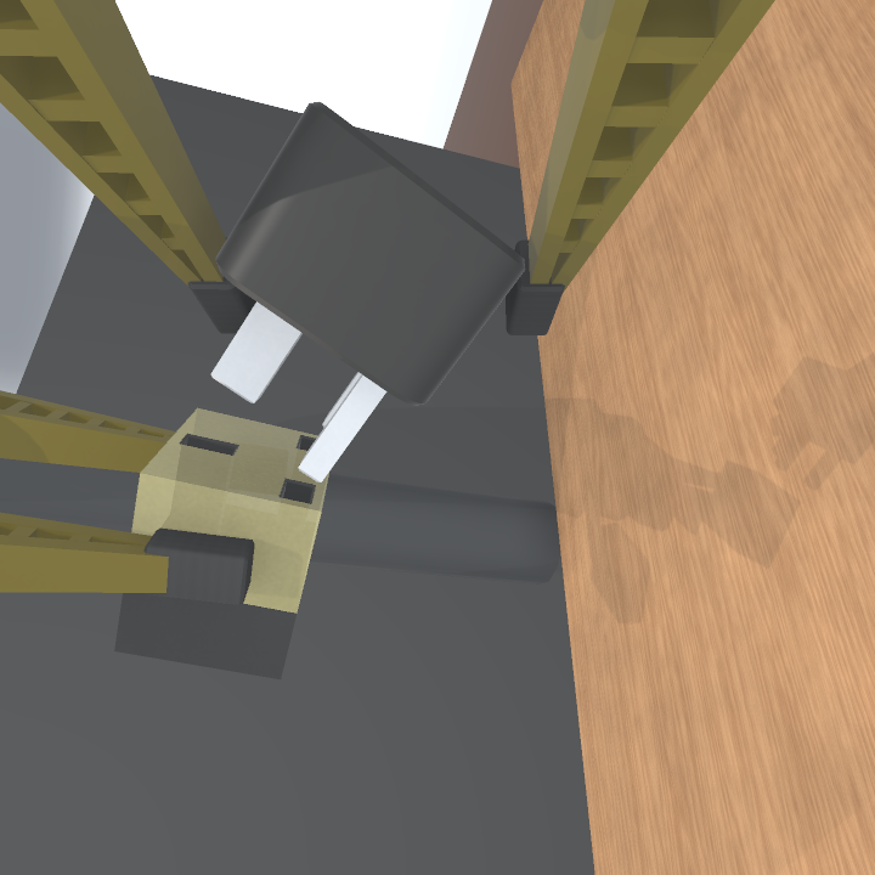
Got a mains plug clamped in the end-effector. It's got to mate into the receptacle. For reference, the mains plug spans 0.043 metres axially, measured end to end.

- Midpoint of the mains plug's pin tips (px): (274, 414)
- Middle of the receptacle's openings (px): (252, 453)
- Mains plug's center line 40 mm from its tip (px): (416, 204)
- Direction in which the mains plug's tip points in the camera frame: [-0.59, 0.77, 0.24]
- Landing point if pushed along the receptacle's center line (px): (262, 474)
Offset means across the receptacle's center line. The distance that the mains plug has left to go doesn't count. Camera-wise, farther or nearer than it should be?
Nearer
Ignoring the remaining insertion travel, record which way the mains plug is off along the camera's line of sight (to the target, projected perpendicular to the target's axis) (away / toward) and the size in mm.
Toward, 7.8 mm
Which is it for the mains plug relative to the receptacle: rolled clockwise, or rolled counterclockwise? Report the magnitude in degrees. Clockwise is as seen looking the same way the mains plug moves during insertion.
Clockwise, 5°
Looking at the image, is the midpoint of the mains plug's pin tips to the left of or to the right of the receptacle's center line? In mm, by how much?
Right, 2.2 mm
